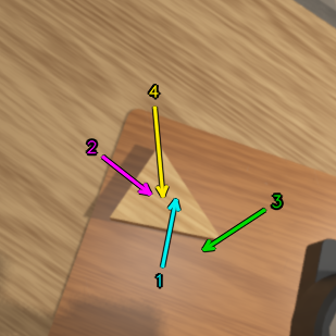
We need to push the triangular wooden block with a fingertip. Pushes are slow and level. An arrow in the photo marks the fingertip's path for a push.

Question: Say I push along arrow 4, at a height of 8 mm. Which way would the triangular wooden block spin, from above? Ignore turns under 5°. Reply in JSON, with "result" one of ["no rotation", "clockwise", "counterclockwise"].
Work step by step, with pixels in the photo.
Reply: The push goes from [154, 107] to [162, 195].
In the photo, it goes mostly down.
The center of mass is at [163, 202].
The push's line passes through the center of mass.
Pushing down, through the center of mass, slides it with almost no turn.
Answer: {"result": "no rotation"}
